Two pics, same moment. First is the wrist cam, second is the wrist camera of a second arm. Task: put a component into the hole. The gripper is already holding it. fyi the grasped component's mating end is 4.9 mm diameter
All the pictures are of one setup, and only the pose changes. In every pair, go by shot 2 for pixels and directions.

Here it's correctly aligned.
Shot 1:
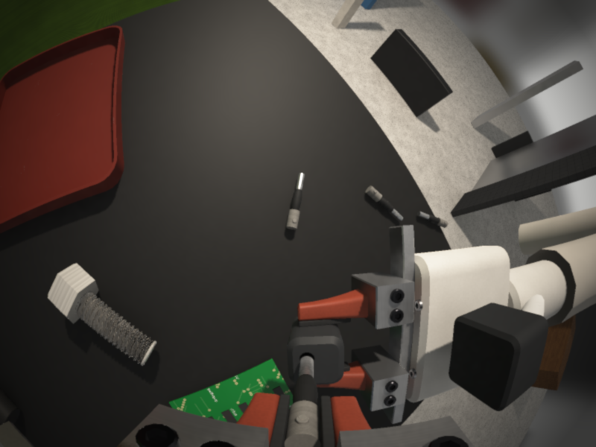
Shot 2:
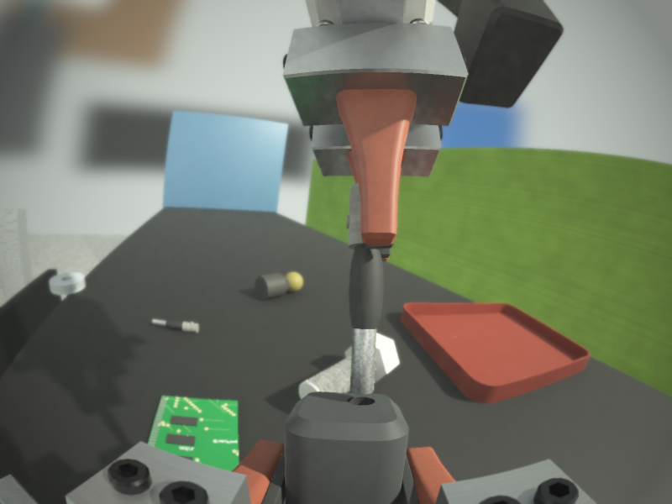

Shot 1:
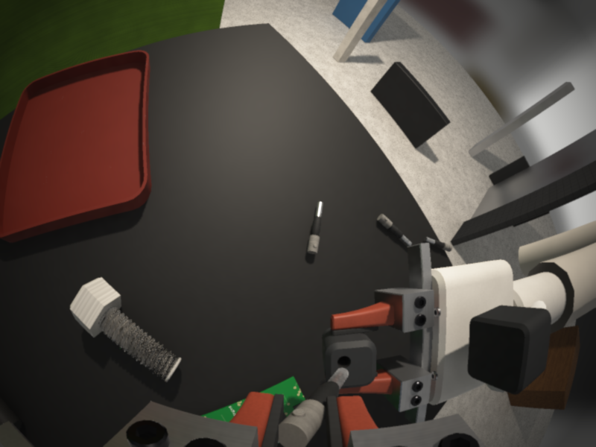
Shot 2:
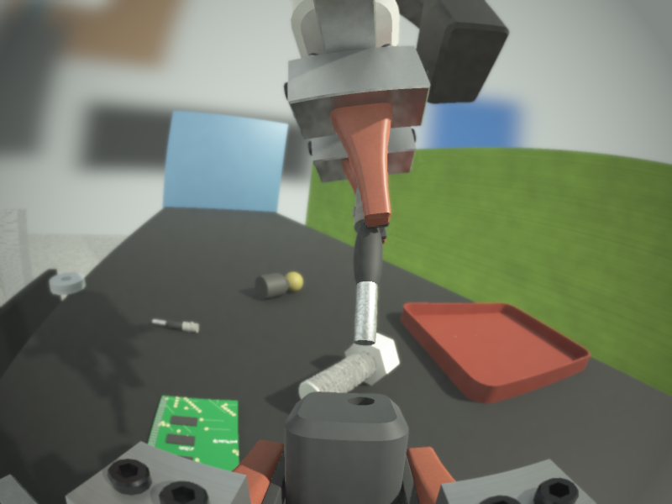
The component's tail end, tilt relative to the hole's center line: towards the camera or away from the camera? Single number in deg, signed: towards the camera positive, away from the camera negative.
-22
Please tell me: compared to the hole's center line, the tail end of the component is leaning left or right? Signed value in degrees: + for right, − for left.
1
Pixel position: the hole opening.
x=361, y=400
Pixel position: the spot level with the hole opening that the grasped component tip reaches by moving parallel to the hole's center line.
x=361, y=397

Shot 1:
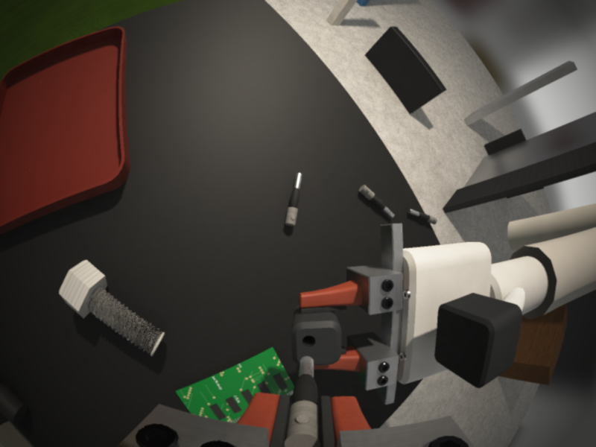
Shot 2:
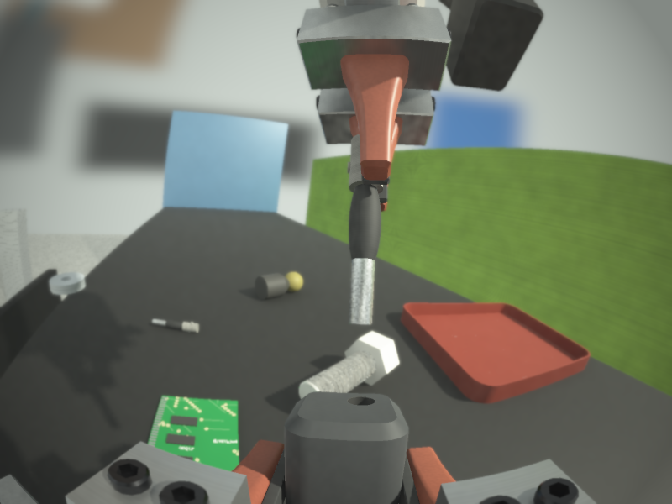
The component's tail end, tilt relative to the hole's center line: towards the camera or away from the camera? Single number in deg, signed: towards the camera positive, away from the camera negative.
-2
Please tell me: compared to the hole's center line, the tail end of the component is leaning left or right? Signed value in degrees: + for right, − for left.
1
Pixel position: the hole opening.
x=361, y=400
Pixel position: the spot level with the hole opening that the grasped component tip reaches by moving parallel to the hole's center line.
x=356, y=399

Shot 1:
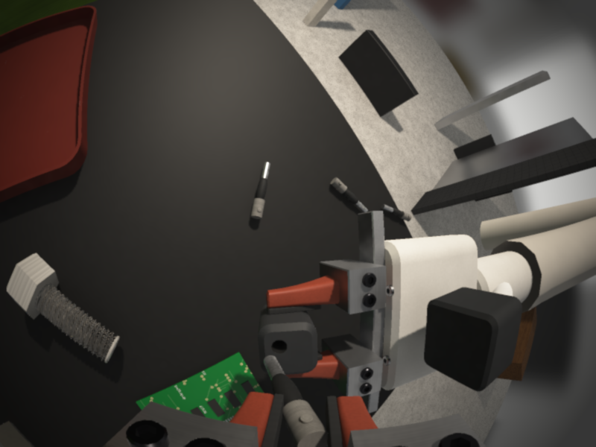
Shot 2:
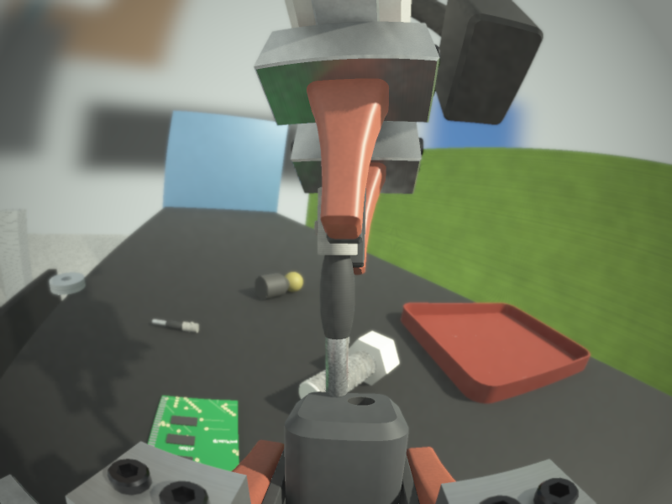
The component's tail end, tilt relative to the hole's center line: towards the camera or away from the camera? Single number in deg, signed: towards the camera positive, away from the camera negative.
12
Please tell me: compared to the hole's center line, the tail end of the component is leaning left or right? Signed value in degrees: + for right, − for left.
-1
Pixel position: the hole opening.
x=361, y=400
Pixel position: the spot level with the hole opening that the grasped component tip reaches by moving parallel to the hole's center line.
x=336, y=394
